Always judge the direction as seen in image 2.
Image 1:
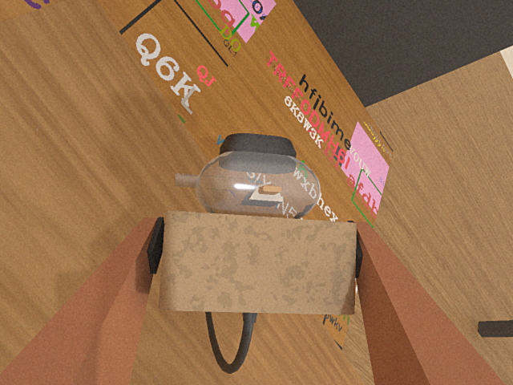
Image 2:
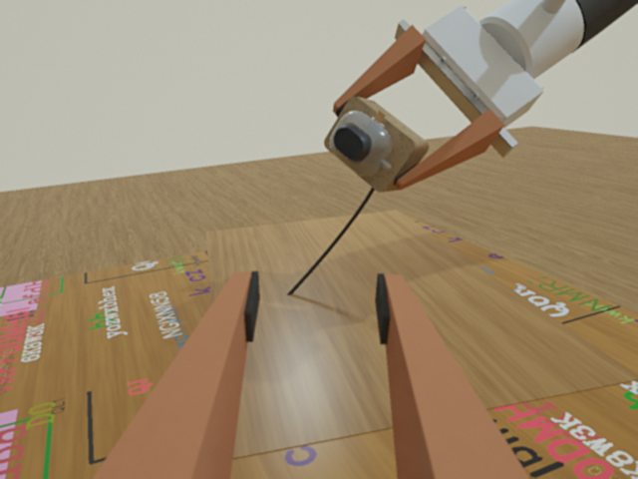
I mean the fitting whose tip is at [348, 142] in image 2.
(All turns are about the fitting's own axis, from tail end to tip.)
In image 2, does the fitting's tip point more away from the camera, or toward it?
toward
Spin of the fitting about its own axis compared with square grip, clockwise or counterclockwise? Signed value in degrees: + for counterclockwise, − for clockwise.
11
